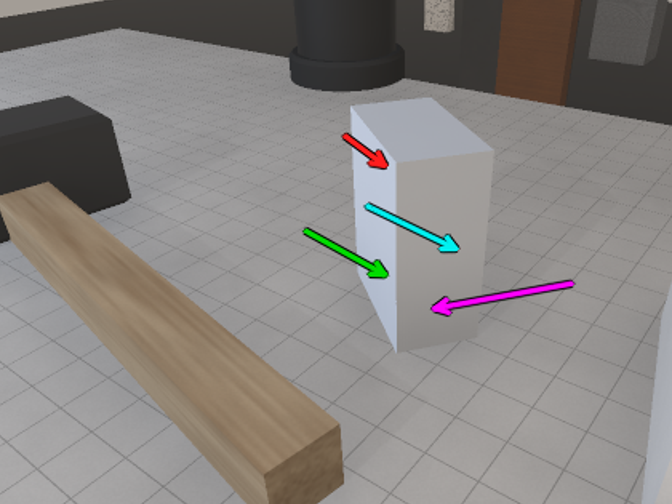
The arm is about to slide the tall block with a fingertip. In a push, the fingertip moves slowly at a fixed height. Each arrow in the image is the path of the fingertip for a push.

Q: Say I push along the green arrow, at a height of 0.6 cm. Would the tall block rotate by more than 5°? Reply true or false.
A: false
